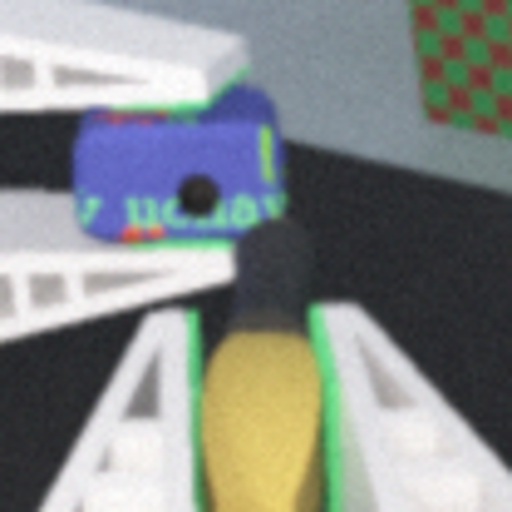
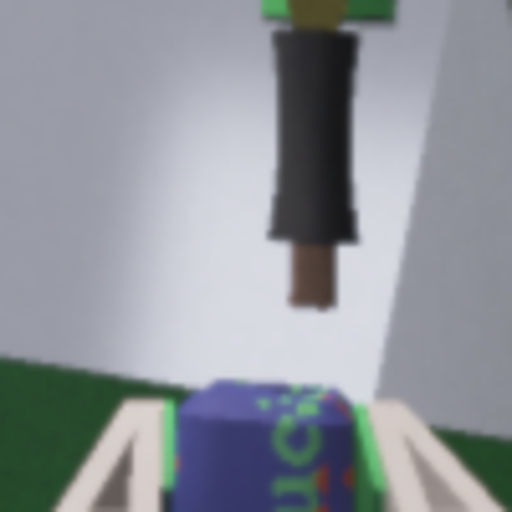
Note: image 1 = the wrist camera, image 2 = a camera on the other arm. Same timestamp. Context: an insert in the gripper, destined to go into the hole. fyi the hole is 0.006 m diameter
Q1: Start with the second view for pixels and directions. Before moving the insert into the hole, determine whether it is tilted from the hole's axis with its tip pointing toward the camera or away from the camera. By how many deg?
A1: away, 5 deg
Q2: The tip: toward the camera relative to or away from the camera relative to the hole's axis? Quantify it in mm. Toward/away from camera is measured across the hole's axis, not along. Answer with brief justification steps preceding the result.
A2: The second view: tip at [312, 308], hole at [285, 389]
The first view: tip at [277, 235], hole at [198, 196]
Let g be the gap along the axis, d the offset away from the second view's camera, and s the offset to the right in the second view
s ≈ 2.6 mm
In the second view it looks 7.8 mm out along the axis: 1.0 g + 0.06 d = 7.8
In the first view it looks 10.2 mm across the axis (right is positive): 1.0 d + 0.09 s = 10.2
Solving: g = 7.2 mm, d = 10.0 mm
So: away, 10.0 mm
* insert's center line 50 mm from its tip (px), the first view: [258, 488]
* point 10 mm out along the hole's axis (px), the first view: [197, 230]
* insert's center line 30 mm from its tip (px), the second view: [316, 18]
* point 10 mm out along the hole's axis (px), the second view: [287, 277]
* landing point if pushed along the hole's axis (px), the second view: [311, 384]
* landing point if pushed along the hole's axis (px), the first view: [274, 210]
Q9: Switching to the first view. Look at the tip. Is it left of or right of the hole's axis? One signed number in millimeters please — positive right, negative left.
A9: 10.0
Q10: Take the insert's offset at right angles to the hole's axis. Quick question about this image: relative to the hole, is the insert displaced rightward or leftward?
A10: It's displaced rightward.
